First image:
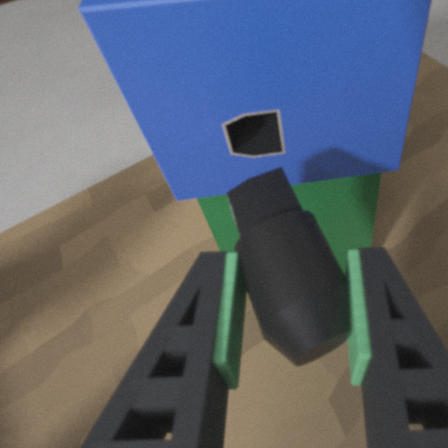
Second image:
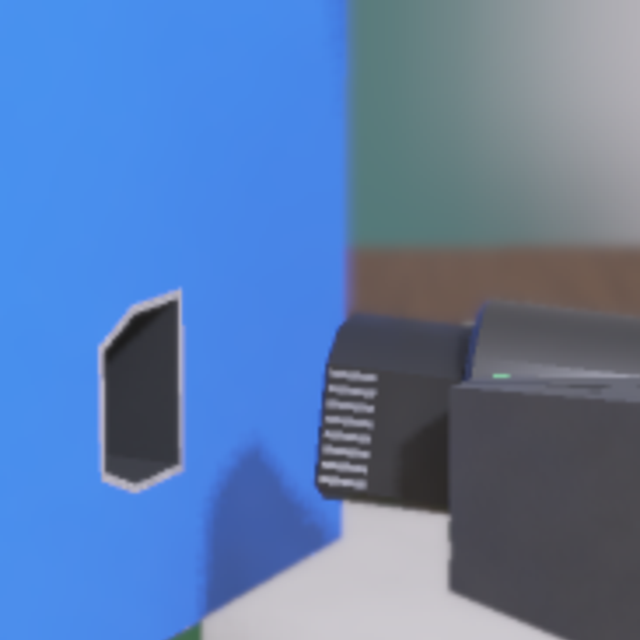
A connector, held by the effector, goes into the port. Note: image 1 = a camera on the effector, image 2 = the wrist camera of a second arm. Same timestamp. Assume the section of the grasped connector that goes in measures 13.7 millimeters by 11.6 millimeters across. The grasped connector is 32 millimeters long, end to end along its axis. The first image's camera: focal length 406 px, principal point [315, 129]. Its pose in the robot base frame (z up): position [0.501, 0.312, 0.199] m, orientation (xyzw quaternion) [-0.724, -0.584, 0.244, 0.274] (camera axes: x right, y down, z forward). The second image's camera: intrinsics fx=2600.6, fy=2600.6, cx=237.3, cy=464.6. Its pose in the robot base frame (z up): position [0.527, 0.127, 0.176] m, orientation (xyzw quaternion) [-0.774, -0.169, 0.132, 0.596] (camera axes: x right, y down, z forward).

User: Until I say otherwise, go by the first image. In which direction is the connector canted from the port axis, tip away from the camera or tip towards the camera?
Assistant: towards
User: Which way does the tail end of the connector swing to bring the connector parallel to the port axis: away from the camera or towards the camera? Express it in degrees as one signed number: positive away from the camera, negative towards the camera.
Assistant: -3
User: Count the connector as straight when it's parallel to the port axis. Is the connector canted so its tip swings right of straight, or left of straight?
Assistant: Left
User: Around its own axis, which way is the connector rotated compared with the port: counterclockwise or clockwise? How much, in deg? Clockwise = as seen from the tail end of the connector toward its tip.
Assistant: clockwise, 3°
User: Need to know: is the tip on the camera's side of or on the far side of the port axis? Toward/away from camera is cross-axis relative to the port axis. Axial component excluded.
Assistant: camera's side
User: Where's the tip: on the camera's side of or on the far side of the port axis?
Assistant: camera's side
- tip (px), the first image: [256, 193]
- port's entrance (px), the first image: [254, 136]
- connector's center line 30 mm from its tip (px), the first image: [318, 339]
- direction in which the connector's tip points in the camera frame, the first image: [-0.42, -0.71, 0.56]
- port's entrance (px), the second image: [142, 396]
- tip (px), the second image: [331, 409]
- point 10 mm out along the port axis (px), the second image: [252, 410]
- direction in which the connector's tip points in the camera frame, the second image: [-0.98, -0.13, 0.17]
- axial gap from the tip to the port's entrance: 17.0 mm
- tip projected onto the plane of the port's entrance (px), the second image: [140, 387]
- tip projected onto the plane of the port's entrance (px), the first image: [253, 133]
